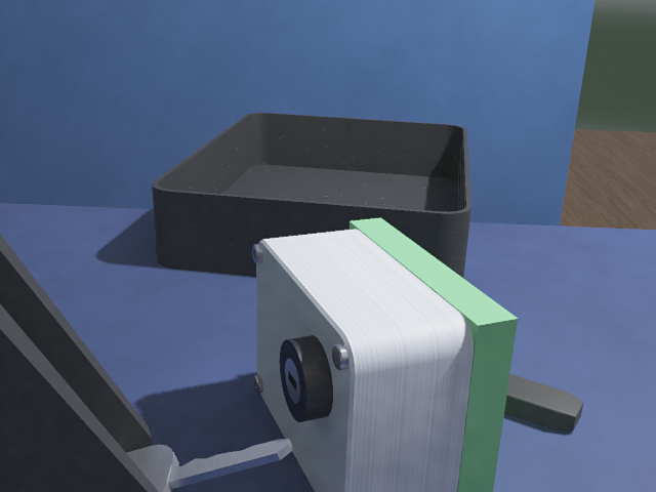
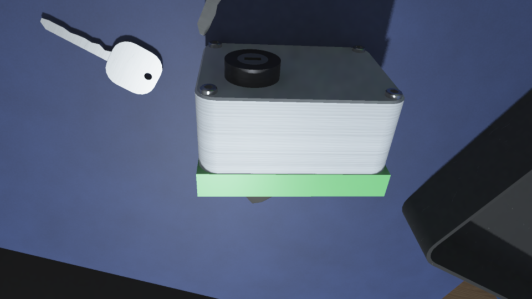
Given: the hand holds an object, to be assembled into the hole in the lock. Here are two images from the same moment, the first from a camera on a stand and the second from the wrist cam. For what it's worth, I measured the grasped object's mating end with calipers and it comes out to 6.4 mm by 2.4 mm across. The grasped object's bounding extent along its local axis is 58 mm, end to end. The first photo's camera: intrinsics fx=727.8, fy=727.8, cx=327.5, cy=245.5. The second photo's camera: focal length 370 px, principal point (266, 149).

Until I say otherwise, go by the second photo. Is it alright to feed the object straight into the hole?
No. Swing the object's rear end 23 deg left and 23 deg closer to the camera, pivoting on its tip. Shift the object 20.1 mm right and 5.4 mm closer to the camera. Then guide it straight in.
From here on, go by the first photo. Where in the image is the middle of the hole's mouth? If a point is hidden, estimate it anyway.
(292, 380)
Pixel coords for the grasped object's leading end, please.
(290, 444)
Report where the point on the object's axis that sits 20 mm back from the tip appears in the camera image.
(217, 464)
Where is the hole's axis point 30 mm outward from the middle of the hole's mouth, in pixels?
(183, 401)
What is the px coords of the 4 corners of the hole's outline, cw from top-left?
(288, 370), (296, 382), (296, 391), (288, 378)
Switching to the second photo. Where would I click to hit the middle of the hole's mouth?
(252, 58)
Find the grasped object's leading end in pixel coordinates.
(201, 34)
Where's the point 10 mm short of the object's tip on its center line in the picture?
(211, 10)
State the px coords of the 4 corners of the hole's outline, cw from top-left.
(244, 57), (261, 57), (261, 60), (244, 59)
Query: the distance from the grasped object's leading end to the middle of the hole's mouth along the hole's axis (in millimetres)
7.5
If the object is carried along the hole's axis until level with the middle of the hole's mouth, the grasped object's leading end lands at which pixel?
(202, 52)
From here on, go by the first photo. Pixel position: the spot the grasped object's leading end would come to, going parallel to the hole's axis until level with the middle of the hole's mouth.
(318, 438)
